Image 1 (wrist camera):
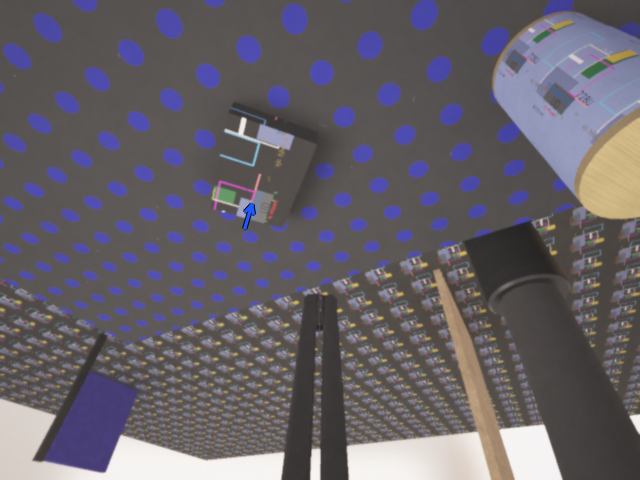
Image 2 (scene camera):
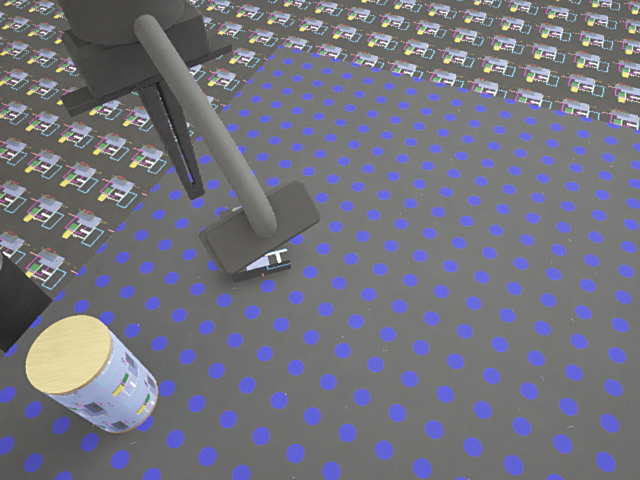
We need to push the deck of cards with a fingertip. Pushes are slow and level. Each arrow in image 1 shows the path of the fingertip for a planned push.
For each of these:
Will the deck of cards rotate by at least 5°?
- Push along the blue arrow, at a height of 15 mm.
No.
